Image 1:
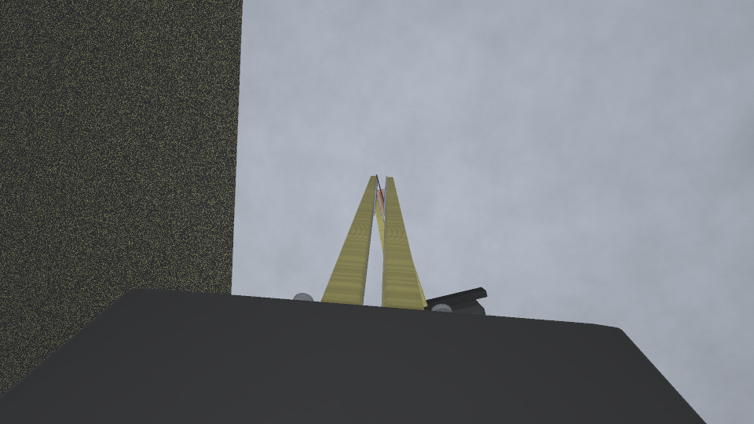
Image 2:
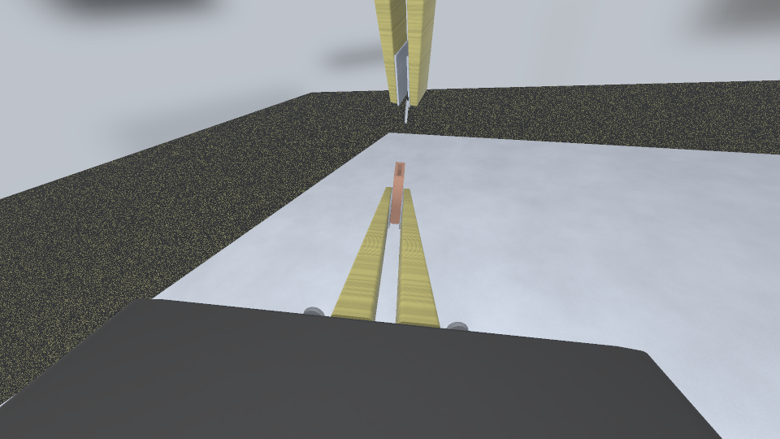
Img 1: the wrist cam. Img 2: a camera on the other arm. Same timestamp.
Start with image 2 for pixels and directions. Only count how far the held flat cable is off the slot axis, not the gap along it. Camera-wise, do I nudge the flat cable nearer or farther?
nearer

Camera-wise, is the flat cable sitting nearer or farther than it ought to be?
farther

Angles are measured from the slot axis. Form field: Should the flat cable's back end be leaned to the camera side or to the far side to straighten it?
The back end should be leaned 6° to the camera side.

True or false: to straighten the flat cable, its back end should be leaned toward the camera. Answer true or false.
true

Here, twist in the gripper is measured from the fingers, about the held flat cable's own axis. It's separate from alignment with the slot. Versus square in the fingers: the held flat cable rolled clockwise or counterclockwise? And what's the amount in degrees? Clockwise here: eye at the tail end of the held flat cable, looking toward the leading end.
20 deg counterclockwise
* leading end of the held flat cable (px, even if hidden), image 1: x=381, y=192
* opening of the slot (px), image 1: x=383, y=202
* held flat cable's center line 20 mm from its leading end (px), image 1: x=380, y=189
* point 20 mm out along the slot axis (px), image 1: x=383, y=205
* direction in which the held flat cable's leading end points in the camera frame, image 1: [0.04, -0.01, 1.00]
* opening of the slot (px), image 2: x=399, y=169
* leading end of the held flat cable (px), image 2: x=405, y=121
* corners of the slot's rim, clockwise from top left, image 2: x=398, y=163, x=401, y=163, x=401, y=175, x=397, y=175
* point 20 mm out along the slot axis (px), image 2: x=403, y=131
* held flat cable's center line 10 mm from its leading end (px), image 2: x=407, y=100
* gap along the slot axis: 23.0 mm
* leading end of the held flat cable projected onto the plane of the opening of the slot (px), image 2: x=401, y=163
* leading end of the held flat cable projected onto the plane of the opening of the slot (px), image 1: x=381, y=191
